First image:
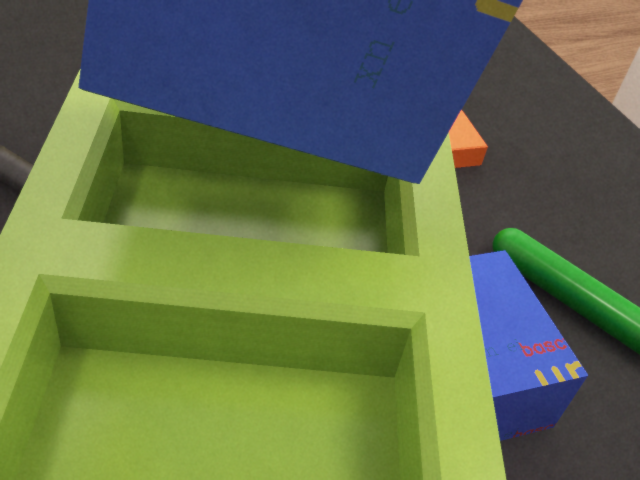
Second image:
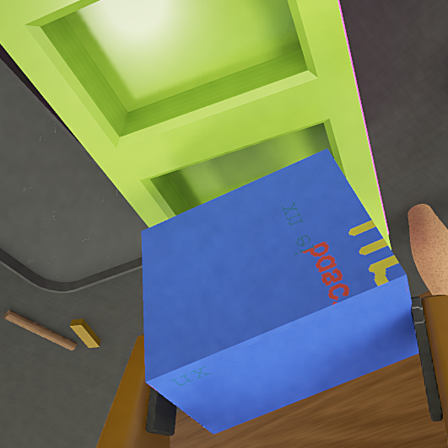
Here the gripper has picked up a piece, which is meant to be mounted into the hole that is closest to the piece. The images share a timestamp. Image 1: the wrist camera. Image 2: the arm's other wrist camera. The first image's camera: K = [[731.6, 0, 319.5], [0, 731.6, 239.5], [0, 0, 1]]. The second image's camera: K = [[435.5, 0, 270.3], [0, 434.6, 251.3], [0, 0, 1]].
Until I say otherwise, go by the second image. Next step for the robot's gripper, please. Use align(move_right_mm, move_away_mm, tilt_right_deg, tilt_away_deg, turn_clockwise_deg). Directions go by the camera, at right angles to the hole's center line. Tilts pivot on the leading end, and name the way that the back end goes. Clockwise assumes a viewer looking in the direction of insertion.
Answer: align(0.0, 2.0, -11, 5, 0)
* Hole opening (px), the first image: [253, 169]
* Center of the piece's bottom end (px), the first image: [263, 88]
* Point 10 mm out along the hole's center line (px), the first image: [256, 126]
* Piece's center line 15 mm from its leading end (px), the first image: [288, 12]
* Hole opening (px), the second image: [251, 194]
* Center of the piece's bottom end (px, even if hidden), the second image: [252, 226]
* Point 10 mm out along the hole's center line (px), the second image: [252, 215]
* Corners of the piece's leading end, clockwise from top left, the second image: [145, 230], [324, 150], [347, 224], [193, 289]
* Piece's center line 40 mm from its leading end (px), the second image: [286, 334]
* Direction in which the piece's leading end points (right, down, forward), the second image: [-0.23, -0.67, 0.70]
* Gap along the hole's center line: 17 mm
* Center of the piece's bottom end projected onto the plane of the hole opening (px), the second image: [252, 190]
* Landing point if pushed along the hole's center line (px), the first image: [257, 163]
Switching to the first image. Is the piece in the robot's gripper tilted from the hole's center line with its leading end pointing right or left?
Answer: Left
